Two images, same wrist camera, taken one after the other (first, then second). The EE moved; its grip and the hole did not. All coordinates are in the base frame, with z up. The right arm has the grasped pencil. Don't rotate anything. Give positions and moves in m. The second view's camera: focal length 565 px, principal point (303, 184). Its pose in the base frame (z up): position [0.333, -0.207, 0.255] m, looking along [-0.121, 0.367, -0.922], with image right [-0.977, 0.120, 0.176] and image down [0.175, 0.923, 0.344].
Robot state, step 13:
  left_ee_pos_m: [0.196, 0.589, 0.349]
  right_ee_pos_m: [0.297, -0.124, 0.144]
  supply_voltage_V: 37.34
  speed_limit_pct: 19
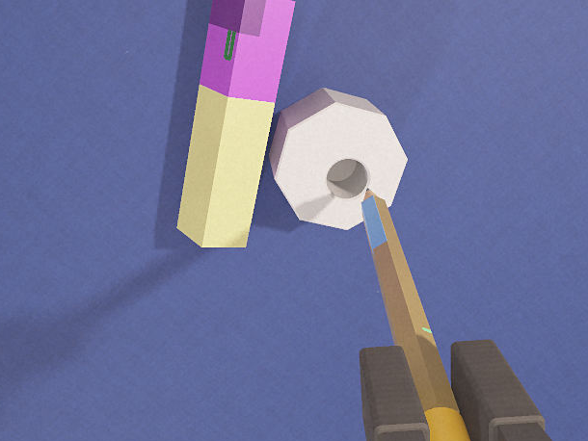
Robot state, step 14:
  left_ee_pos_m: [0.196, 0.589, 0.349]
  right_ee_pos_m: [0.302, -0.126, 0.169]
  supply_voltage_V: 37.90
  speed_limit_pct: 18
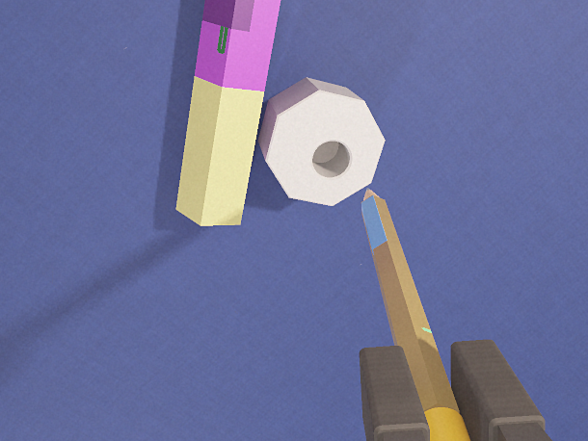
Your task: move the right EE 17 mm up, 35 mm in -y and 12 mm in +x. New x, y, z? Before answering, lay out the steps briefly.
Now at [0.302, -0.126, 0.169]
Move by [0.012, -0.035, 0.017]
x: 0.302 + 0.012 = 0.314
y: -0.126 - 0.035 = -0.161
z: 0.169 + 0.017 = 0.186
Final answer: [0.314, -0.161, 0.186]
